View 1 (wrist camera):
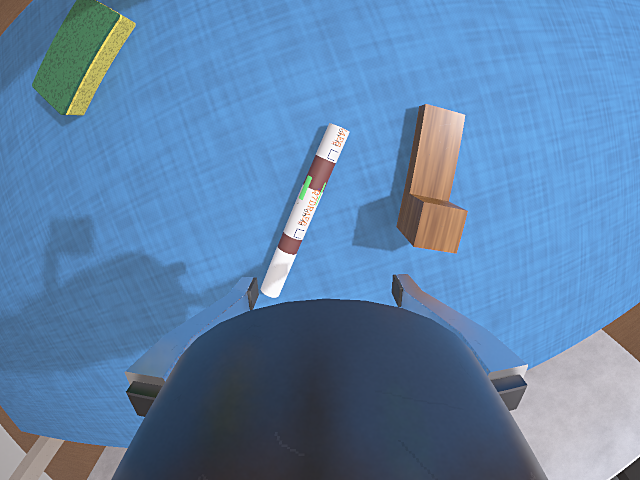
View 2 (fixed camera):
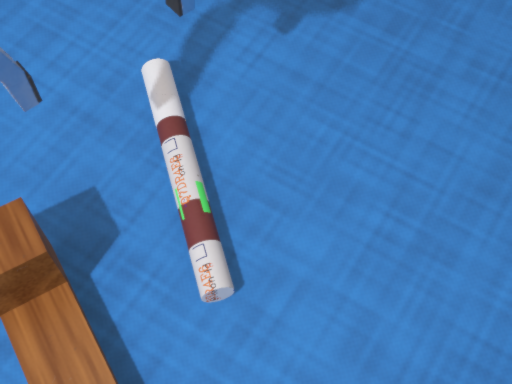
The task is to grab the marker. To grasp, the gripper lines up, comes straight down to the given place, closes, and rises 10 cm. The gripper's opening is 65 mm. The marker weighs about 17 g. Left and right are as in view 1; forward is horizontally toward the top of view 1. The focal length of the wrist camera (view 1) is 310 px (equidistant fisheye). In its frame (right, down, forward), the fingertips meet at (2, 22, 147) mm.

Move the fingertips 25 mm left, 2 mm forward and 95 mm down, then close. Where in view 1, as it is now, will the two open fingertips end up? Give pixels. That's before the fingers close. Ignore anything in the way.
(250, 230) and (333, 228)

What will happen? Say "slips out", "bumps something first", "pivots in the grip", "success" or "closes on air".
success
